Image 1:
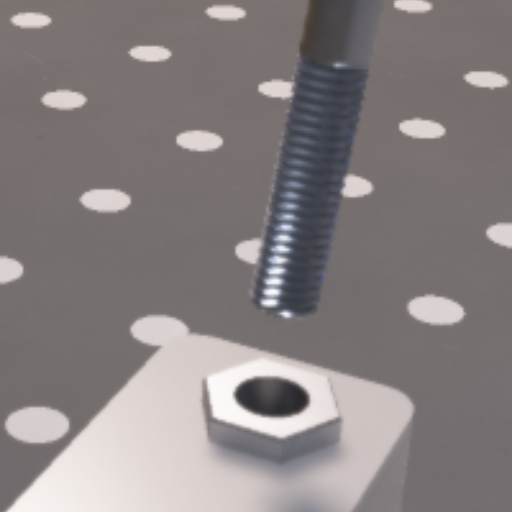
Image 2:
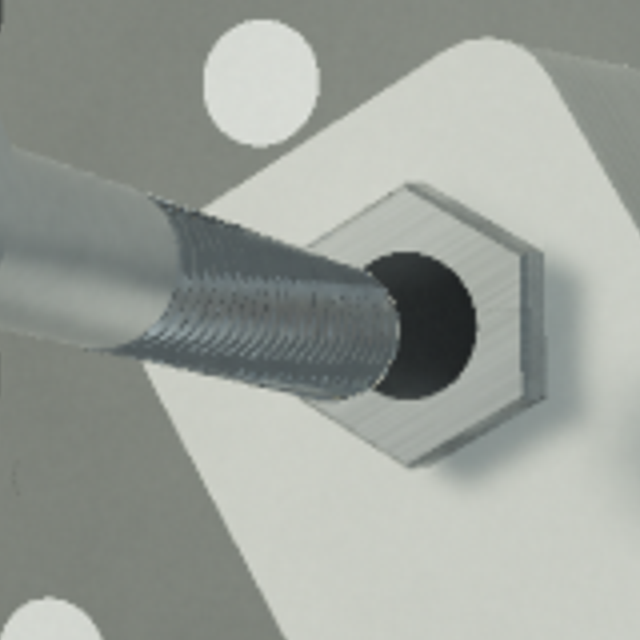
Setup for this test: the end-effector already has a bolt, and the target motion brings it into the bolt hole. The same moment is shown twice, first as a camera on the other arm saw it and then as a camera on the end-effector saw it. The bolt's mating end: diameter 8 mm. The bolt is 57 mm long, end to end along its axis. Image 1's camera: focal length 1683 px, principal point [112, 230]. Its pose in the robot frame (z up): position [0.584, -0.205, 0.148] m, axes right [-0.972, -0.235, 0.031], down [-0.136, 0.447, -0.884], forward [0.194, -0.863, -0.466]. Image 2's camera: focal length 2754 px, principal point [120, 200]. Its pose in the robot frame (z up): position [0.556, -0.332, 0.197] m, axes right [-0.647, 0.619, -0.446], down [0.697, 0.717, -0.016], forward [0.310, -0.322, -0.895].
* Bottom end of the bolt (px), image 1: [283, 303]
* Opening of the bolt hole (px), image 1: [271, 396]
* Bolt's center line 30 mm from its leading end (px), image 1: [336, 50]
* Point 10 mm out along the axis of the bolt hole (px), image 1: [278, 322]
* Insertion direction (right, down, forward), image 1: [-0.03, 0.88, 0.47]
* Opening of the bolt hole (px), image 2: [406, 326]
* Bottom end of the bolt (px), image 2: [336, 333]
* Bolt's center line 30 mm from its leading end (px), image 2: [97, 264]
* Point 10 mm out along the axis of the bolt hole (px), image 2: [344, 330]
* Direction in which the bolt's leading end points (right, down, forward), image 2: [0.44, 0.15, 0.89]
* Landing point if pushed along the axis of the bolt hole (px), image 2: [416, 327]
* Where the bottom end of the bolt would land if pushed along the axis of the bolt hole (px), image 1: [274, 399]

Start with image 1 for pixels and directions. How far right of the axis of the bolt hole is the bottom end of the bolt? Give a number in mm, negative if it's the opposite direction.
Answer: 0

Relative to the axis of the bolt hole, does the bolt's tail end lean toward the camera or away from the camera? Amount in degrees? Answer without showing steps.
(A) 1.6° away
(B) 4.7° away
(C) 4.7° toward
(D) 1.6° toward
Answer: B

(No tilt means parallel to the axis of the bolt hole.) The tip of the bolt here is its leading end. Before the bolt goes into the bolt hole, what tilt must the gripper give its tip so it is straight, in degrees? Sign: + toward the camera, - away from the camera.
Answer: -4.7°

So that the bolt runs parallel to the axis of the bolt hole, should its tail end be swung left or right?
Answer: Left

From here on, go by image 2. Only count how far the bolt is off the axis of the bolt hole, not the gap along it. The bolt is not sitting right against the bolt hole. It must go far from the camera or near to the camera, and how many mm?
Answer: Far from the camera, by 1 mm.

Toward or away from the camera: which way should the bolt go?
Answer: Away from the camera
